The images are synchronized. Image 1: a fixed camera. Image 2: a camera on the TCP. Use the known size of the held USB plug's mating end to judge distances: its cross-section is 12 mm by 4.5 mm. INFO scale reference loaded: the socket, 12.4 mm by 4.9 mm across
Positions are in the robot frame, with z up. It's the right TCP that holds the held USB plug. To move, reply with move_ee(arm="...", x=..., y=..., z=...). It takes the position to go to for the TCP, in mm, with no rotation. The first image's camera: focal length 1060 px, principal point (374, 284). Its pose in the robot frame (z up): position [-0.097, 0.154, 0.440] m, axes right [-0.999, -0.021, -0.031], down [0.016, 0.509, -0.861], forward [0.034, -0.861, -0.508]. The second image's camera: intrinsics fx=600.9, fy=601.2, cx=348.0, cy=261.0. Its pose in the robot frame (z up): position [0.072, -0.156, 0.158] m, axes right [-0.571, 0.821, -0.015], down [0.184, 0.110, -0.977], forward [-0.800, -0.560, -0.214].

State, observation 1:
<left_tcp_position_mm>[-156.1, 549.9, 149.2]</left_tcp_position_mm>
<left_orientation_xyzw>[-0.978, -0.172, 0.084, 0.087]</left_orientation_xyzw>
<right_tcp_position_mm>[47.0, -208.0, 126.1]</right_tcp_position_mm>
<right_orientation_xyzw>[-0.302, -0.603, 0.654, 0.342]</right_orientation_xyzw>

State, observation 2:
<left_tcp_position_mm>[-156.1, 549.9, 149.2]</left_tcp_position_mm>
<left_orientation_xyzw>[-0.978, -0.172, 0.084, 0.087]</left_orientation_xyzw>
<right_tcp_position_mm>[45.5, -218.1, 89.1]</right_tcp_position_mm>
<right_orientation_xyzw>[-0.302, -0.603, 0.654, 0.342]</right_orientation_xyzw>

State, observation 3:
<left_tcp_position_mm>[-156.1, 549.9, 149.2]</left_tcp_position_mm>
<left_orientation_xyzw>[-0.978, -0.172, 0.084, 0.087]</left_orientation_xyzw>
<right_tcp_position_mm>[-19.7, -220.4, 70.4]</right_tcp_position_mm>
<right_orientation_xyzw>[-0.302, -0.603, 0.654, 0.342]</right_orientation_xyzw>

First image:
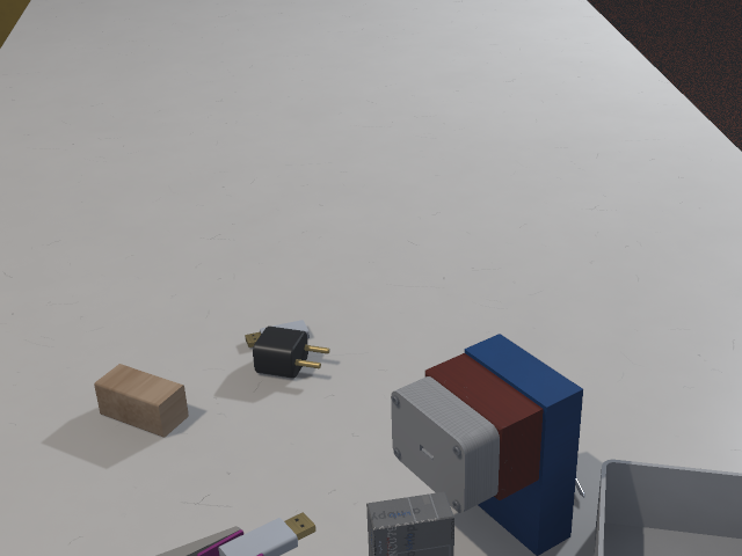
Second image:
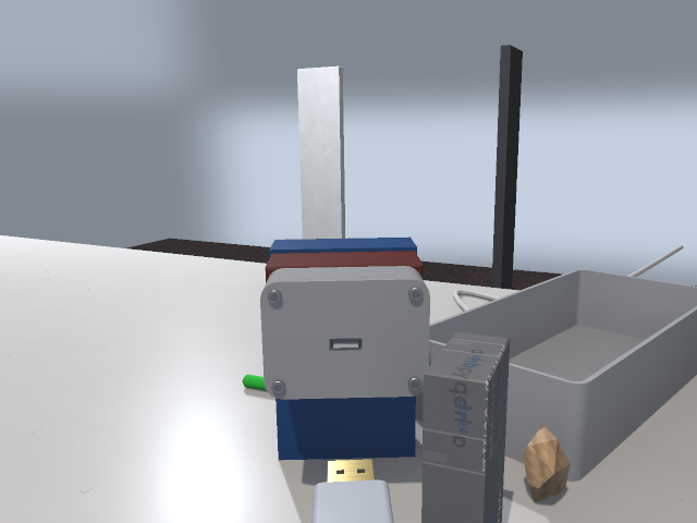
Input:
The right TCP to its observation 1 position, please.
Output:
move_ee(arm="right", x=47.0, y=-208.0, z=126.1)
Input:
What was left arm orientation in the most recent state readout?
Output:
[-0.978, -0.172, 0.084, 0.087]
